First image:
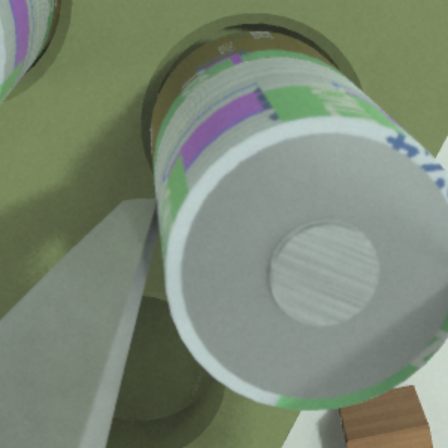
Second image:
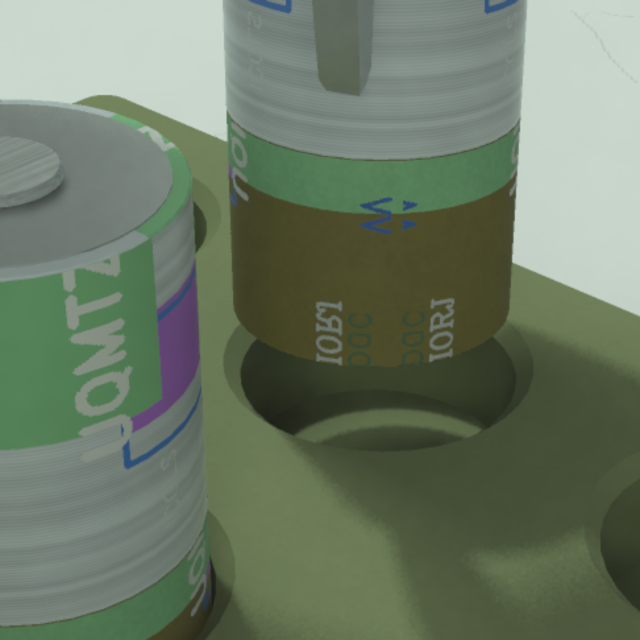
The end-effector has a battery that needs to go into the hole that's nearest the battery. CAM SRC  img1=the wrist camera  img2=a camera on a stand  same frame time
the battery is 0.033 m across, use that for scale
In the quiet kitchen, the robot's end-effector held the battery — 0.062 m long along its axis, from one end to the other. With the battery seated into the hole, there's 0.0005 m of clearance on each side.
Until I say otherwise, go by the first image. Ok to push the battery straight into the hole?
Not yet. Swing the battery's tail end 5° to the left, pivoting on its tip. Move the battery 1.0 mm away from the viewer. Then guide it straight in.
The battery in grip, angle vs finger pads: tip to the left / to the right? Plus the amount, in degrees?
8° left
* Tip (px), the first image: [254, 134]
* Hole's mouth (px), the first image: [254, 126]
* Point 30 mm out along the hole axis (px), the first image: [264, 182]
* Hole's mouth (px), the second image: [379, 358]
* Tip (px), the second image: [372, 302]
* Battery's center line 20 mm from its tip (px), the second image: [374, 145]
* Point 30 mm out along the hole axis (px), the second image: [385, 136]
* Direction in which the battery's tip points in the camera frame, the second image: [-0.06, 0.86, 0.50]
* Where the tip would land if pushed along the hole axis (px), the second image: [371, 359]
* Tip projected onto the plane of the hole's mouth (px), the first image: [252, 121]
